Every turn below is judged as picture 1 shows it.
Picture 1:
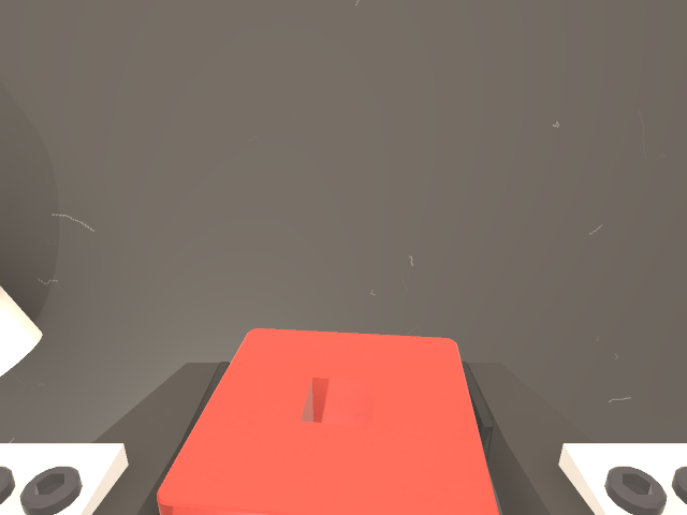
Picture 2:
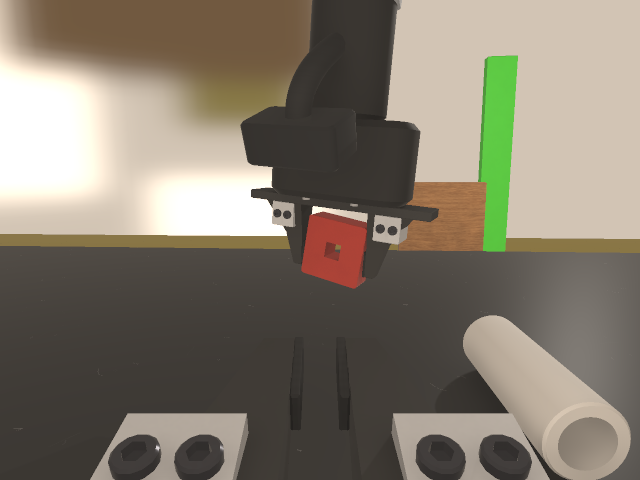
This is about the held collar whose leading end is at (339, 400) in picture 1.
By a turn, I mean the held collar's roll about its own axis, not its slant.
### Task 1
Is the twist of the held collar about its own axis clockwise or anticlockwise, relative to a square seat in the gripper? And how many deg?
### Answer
clockwise, 5.7 degrees
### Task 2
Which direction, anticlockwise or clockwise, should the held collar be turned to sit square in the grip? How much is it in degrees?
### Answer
anticlockwise, 5.7 degrees
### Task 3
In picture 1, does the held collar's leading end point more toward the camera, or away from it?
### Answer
toward
